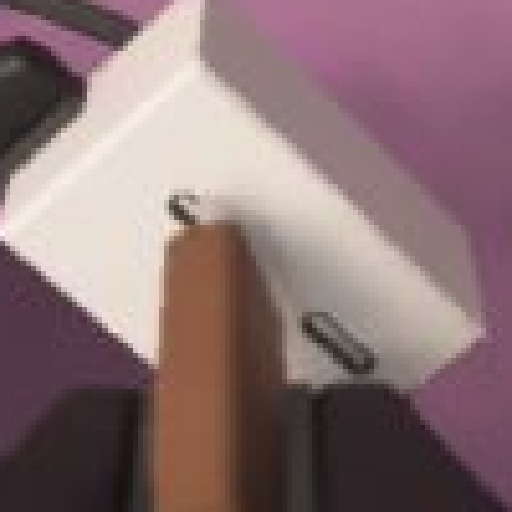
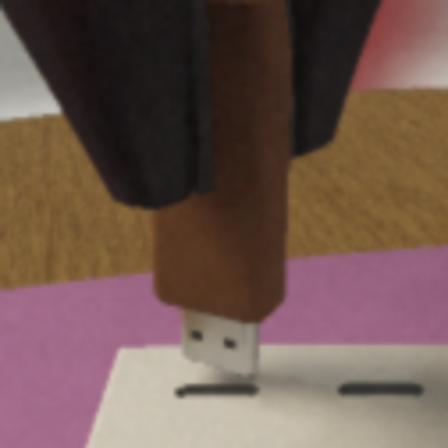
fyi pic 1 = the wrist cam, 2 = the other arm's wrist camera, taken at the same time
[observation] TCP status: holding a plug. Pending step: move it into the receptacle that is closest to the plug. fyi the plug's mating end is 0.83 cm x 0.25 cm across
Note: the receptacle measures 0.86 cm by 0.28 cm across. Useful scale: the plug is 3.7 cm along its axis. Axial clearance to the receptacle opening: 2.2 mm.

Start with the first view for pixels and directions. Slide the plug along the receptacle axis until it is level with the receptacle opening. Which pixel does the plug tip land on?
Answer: [226, 217]
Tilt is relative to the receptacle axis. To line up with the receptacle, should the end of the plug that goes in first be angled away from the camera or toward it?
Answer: away
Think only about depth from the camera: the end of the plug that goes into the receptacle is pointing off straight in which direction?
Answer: Toward the camera
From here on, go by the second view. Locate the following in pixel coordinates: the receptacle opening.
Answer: [216, 391]
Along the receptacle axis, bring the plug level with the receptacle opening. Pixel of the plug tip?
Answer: [221, 381]
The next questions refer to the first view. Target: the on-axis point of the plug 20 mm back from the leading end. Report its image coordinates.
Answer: [223, 393]
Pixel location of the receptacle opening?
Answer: [208, 228]
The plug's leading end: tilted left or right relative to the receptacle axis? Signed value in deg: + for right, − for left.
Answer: -1
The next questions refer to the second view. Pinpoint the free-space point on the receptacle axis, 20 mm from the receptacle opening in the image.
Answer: [203, 201]
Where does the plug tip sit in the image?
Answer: [219, 363]
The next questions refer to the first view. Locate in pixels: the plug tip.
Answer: [225, 231]
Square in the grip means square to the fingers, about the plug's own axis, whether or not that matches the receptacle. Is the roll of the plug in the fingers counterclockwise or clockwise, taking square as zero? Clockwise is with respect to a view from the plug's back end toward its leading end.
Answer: Counterclockwise
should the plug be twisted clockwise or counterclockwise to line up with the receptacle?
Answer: counterclockwise
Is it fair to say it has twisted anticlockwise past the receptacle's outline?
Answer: No
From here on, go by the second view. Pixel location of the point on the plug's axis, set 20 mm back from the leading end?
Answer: [218, 174]
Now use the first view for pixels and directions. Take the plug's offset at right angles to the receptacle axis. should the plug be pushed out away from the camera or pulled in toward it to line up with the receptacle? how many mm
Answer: pushed out away from the camera, 1.1 mm
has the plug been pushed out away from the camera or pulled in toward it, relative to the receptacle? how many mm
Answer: pulled in toward the camera, 1.1 mm
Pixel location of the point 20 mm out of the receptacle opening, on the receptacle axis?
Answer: [198, 373]
